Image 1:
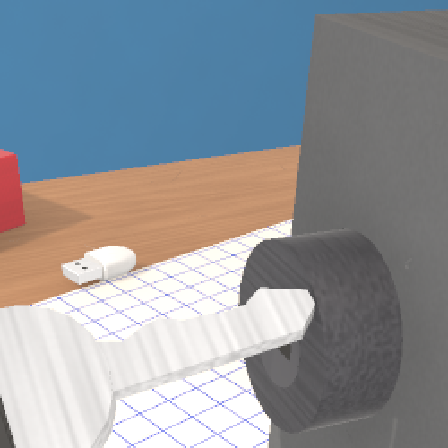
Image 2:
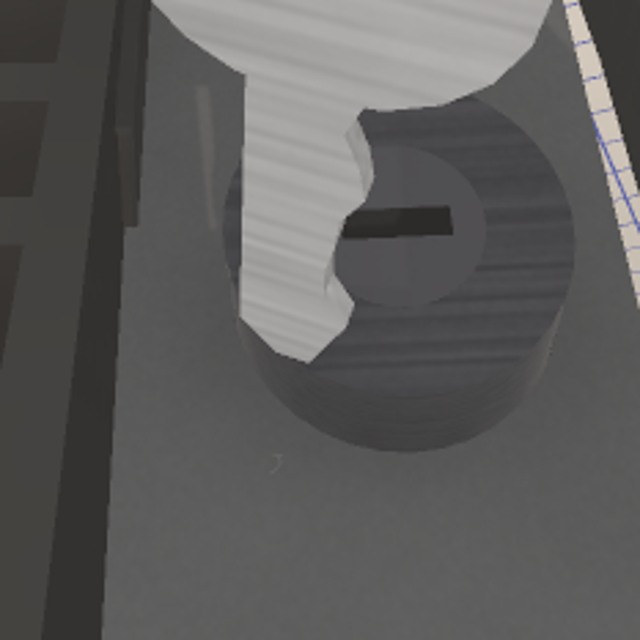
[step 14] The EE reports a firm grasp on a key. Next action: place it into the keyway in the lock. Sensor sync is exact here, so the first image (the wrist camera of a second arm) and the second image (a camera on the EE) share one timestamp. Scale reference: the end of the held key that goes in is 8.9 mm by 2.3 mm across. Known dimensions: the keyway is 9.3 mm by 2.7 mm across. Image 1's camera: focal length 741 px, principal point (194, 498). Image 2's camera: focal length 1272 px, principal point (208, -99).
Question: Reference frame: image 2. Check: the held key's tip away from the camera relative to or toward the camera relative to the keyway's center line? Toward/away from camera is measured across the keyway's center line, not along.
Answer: toward

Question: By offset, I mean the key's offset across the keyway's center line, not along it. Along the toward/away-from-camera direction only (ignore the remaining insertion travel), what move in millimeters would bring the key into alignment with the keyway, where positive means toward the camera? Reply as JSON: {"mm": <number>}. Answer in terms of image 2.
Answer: {"mm": -11}
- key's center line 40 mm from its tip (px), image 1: (27, 394)
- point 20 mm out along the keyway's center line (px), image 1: (153, 361)
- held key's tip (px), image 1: (310, 302)

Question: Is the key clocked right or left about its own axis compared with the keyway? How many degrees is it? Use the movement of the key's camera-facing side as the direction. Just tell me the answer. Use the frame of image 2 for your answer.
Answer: left, 22°

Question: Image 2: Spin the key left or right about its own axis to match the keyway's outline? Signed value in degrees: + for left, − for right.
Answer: -22

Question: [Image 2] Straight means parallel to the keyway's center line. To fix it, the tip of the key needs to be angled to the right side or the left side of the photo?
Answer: It needs to be angled to the right side.

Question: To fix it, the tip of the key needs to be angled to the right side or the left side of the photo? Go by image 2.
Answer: It needs to be angled to the right side.
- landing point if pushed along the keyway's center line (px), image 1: (313, 301)
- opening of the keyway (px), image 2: (395, 222)
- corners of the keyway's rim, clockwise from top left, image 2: (339, 211), (449, 205), (453, 234), (341, 240)
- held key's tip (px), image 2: (297, 345)
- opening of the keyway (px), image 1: (277, 339)

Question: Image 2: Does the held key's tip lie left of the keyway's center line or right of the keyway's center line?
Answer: left

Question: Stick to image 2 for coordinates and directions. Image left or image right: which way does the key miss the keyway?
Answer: Image left
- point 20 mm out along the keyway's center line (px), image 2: (402, 91)
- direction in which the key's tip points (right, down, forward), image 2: [0.00, 0.81, 0.58]

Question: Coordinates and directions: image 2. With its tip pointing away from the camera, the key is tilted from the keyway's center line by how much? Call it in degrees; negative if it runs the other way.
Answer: -13

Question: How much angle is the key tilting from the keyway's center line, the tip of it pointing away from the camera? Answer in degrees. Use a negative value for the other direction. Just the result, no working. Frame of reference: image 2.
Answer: -13
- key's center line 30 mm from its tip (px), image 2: (315, 66)
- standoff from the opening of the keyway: 0 mm
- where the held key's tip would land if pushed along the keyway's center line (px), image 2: (297, 348)
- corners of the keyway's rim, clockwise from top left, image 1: (265, 317), (291, 346), (289, 362), (263, 333)
